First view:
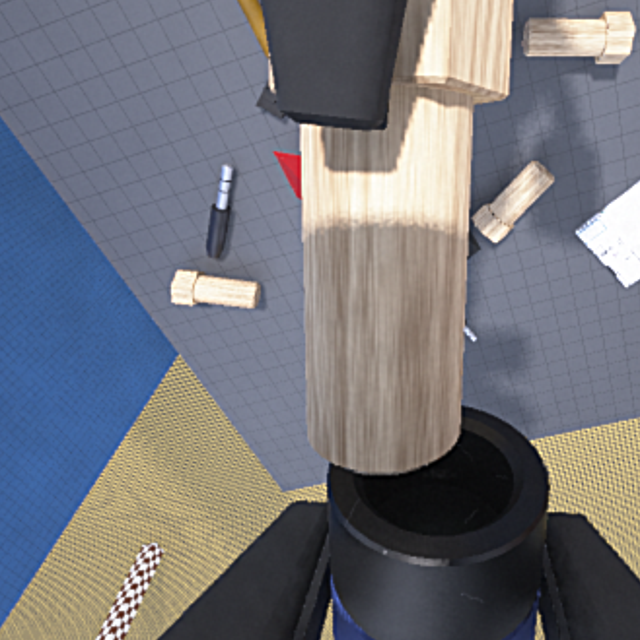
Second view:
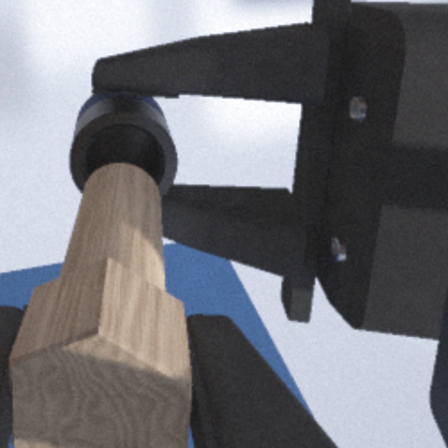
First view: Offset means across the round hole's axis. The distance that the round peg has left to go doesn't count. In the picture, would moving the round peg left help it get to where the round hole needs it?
No
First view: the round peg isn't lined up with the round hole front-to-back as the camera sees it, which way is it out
back, away from the camera
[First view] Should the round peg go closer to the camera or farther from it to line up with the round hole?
Closer
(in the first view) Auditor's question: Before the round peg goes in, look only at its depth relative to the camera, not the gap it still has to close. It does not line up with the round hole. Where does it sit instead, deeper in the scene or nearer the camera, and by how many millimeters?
Deeper in the scene, 0.8 mm
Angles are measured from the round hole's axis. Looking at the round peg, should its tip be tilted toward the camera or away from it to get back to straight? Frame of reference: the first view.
away
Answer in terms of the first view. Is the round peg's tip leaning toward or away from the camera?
It's leaning toward the camera.
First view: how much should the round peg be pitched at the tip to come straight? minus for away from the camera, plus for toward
-5°
